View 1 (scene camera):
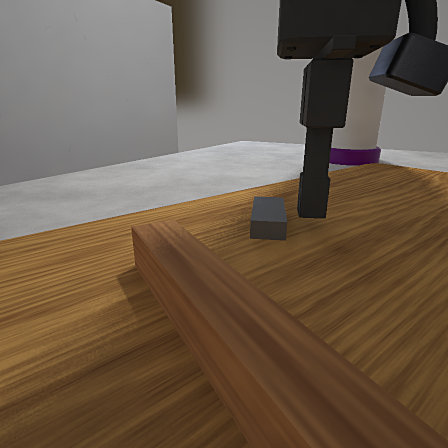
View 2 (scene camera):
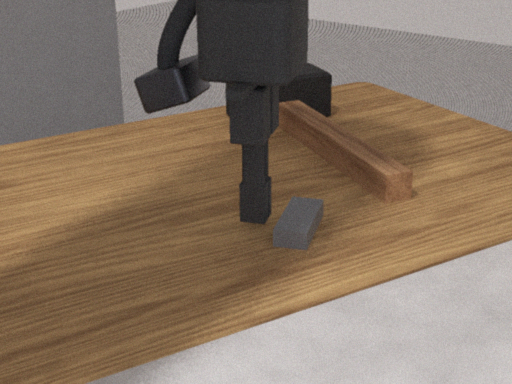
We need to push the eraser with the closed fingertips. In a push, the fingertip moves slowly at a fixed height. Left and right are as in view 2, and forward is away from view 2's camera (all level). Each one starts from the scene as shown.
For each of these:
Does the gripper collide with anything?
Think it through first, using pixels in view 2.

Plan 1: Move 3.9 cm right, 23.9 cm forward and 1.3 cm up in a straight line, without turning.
Path of the gripper's tip: (255, 217) to (297, 99)
Height above the table: 0.8 cm to 2.1 cm
After 17.3 cm, a finger hits the mallet at (299, 117).
Answer: Yes.

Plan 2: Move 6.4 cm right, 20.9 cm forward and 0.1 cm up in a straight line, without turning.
Path of the gripper's tip: (255, 217) to (325, 120)
Height above the table: 0.8 cm to 0.9 cm
After 14.2 cm, a finger hits the mallet at (318, 130).
Answer: Yes.
